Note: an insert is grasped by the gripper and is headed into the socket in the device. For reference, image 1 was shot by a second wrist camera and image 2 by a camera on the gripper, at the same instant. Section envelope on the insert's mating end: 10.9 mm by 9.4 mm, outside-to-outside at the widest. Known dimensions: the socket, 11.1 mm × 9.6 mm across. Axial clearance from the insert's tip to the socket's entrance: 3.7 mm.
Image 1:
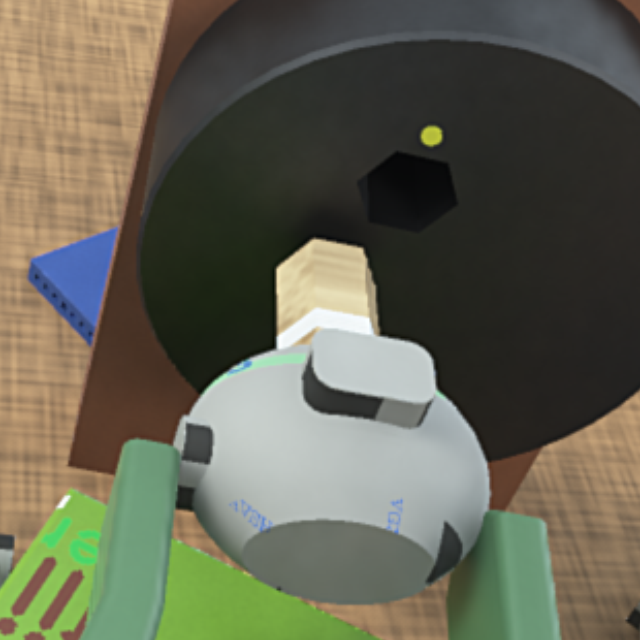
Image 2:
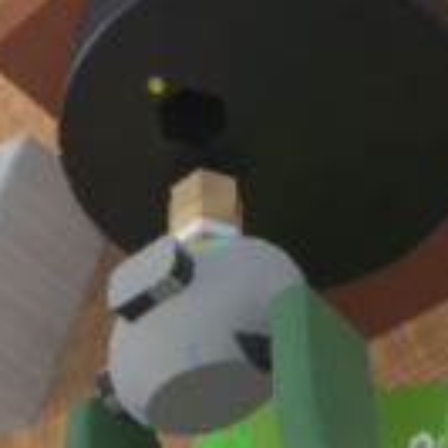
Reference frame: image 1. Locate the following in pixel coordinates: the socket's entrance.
[407, 193]
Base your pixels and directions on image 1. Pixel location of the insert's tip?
[326, 274]
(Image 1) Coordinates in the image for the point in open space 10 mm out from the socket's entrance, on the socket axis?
[410, 254]
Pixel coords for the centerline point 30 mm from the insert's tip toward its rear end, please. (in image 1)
[335, 487]
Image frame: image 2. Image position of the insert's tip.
[206, 196]
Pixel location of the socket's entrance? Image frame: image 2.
[192, 118]
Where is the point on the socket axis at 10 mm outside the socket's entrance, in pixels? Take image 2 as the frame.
[190, 162]
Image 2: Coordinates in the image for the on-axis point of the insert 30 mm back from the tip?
[207, 346]
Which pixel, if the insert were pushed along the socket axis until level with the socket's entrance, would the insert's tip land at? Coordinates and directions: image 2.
[206, 180]
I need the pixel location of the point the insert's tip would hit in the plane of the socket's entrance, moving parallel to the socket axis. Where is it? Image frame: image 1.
[326, 252]
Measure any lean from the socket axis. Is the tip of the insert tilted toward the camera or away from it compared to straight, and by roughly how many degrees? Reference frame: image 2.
Away from the camera, 2°
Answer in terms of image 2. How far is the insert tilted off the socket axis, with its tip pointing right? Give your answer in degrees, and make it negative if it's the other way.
-1
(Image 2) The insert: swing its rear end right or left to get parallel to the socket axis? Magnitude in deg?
Left, 1 degree
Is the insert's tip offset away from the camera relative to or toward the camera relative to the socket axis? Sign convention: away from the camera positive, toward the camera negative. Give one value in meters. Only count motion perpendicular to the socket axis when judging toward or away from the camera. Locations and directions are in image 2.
+0.0115
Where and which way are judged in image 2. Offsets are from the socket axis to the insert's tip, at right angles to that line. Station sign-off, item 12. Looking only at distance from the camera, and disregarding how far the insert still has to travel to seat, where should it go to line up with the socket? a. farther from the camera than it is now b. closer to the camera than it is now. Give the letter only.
b
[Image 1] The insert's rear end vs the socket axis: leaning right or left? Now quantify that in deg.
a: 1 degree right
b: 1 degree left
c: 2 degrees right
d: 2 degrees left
c
